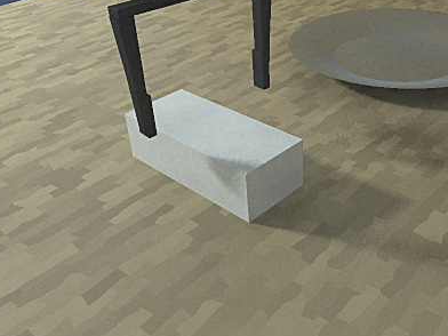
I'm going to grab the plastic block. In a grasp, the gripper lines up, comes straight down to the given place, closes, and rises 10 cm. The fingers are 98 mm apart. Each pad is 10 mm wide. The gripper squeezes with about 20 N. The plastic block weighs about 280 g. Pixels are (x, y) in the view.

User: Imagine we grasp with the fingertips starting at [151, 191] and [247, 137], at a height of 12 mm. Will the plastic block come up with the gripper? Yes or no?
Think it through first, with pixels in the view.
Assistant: Way in: clear.
The fingers overlap it by 28 mm from their tips.
Width at the pads: 58 mm
Once gripped, the pads press on it head-on.
Weight: about 280 g
Center of mass: [211, 148], 1 mm horizontally from the middle of where it's gripped
The pads can hold that.
Answer: Yes
